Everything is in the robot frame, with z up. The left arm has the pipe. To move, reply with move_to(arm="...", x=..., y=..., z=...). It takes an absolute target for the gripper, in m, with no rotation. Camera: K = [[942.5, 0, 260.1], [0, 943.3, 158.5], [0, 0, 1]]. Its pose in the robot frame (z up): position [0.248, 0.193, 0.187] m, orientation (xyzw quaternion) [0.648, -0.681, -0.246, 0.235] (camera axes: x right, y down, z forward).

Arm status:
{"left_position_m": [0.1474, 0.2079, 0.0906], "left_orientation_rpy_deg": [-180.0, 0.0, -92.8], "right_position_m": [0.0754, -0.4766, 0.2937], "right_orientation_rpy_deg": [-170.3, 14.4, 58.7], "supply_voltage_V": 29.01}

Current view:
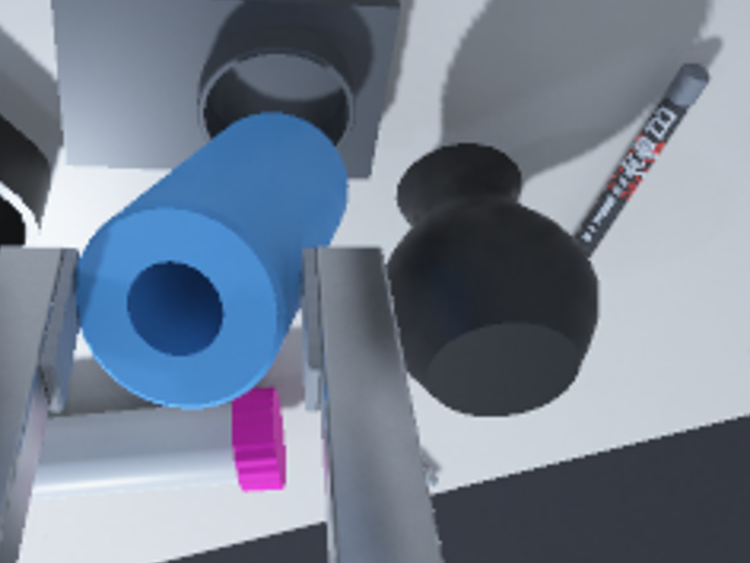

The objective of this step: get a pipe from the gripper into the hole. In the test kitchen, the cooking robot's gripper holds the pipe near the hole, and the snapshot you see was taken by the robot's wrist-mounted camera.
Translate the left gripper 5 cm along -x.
move_to(arm="left", x=0.0974, y=0.2079, z=0.0906)

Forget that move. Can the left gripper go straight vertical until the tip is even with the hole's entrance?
move_to(arm="left", x=0.1474, y=0.2079, z=0.0705)
